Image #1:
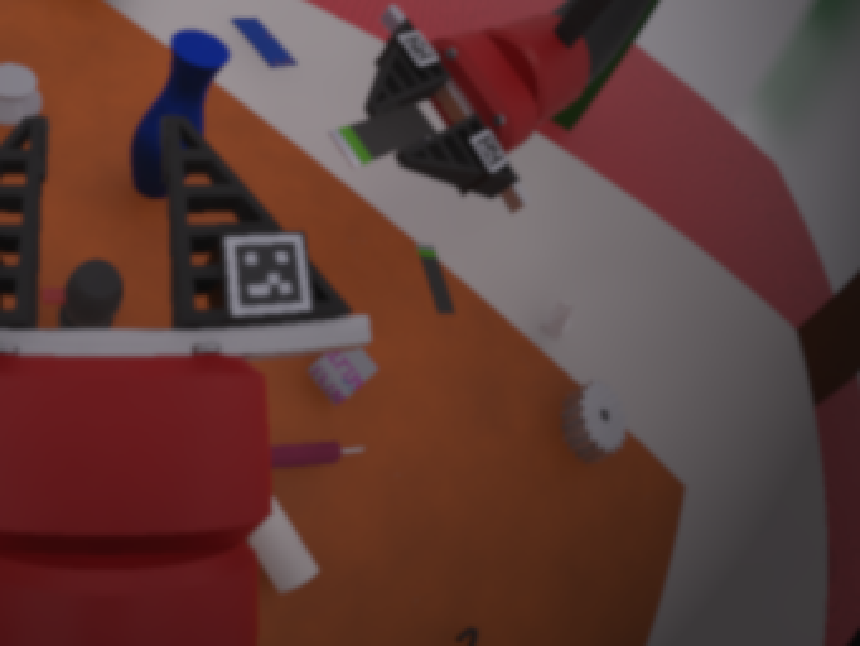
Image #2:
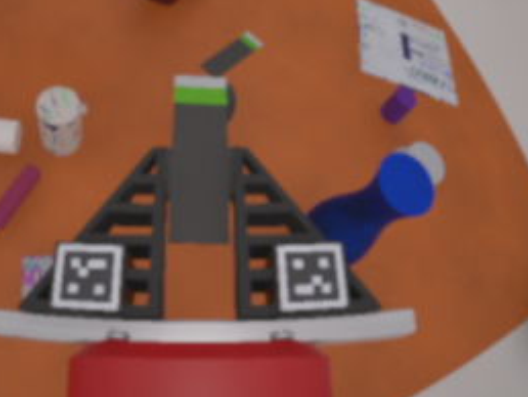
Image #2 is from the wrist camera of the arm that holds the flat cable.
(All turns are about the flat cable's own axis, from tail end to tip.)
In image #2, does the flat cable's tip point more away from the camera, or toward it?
away
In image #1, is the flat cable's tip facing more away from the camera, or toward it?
toward
